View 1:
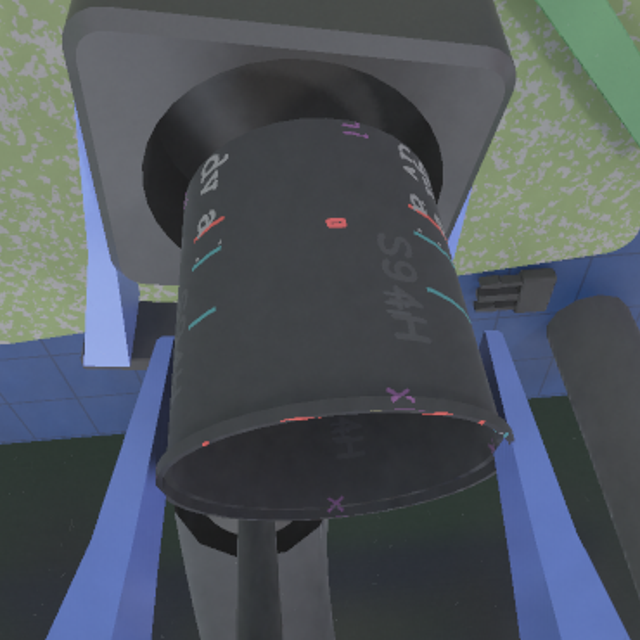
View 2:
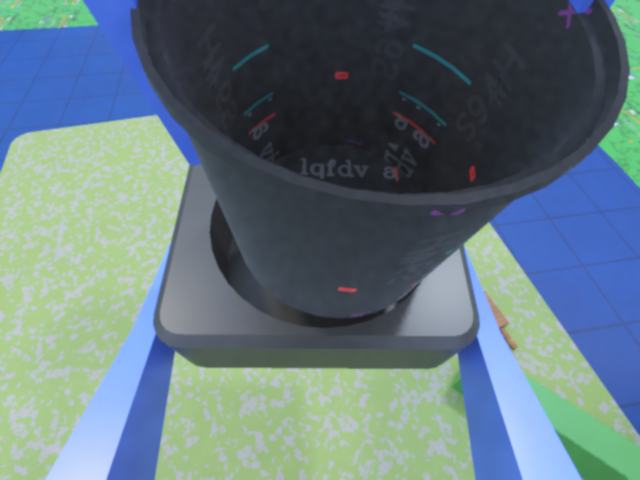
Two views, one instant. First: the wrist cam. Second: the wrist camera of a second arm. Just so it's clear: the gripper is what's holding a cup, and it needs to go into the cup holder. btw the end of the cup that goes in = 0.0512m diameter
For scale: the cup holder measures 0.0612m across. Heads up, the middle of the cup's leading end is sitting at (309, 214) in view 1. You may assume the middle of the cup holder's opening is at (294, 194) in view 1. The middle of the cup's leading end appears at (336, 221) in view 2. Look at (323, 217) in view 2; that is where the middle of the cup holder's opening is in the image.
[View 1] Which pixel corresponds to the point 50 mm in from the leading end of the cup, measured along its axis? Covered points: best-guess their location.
(333, 439)
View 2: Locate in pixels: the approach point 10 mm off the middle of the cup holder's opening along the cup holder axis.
(324, 194)
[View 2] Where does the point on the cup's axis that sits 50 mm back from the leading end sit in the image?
(373, 48)
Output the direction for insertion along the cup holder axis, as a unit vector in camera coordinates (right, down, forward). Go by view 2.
[-0.01, 0.50, 0.86]
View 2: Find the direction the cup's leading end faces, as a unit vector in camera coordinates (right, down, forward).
[-0.06, 0.44, 0.90]
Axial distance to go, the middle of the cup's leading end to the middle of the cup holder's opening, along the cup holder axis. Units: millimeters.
2.5 mm
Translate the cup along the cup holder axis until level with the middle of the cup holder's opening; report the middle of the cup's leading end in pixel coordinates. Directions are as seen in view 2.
(335, 226)
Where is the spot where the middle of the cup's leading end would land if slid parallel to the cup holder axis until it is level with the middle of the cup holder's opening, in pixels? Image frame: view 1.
(308, 205)
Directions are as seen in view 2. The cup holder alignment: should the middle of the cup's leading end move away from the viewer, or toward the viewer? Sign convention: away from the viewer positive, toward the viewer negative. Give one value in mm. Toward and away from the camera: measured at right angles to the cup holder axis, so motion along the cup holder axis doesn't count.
2.7
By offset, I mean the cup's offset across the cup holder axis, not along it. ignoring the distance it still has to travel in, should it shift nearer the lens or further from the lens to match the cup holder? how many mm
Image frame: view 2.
further from the lens, 2.7 mm
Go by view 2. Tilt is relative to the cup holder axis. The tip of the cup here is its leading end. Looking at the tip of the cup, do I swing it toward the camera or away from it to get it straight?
Toward
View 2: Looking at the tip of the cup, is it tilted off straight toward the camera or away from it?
Away
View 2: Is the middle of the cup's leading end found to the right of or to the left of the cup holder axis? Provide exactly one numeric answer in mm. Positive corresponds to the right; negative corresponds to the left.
3.4
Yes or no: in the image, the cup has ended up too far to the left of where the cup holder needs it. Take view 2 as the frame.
No
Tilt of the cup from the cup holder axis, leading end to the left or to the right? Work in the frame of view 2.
left
